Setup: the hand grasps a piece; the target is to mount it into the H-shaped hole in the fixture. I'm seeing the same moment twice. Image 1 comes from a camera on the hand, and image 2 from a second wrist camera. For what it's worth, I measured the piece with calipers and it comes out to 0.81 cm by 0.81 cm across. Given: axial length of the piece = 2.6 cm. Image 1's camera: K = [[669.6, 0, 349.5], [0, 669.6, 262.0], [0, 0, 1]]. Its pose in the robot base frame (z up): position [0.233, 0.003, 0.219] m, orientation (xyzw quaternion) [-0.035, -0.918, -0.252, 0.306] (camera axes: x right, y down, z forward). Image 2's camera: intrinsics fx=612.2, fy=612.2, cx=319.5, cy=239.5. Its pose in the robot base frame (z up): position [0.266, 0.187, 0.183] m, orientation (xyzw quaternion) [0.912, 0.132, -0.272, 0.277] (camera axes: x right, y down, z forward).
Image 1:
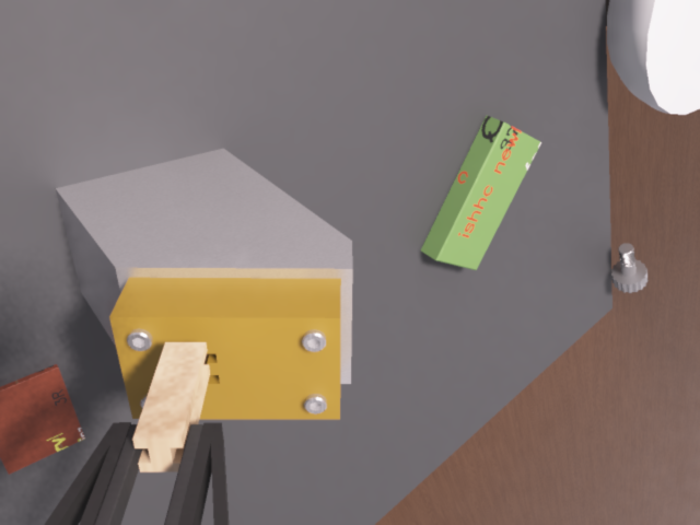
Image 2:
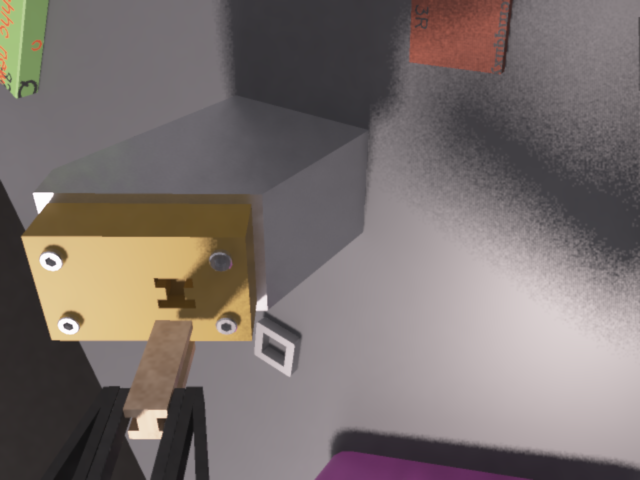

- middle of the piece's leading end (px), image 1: (188, 358)
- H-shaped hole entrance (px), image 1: (198, 369)
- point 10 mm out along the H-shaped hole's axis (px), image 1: (189, 402)
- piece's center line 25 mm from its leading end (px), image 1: (161, 453)
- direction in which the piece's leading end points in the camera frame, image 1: [-0.02, -0.53, 0.85]
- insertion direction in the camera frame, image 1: [-0.01, -0.53, 0.85]
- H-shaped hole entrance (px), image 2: (175, 293)
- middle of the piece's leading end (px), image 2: (175, 334)
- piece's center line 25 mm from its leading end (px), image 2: (148, 422)
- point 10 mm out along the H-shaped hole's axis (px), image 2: (165, 322)
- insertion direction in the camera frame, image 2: [-0.01, -0.53, 0.85]
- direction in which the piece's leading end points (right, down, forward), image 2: [0.01, -0.54, 0.84]
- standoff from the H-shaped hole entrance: 5.1 mm
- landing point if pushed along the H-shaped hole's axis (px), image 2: (180, 319)
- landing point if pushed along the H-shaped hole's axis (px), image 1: (192, 342)
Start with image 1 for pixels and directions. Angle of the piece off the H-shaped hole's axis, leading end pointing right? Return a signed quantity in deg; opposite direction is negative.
-1
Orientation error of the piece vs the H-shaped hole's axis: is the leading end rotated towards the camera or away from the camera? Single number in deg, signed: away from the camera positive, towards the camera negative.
0
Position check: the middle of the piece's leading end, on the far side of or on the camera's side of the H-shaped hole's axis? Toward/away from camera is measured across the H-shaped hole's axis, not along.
camera's side
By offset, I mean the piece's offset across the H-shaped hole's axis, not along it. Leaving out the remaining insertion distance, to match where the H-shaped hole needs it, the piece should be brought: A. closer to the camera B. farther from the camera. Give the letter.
B
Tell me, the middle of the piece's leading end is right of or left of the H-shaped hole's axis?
left
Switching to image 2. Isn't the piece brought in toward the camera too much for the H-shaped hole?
No
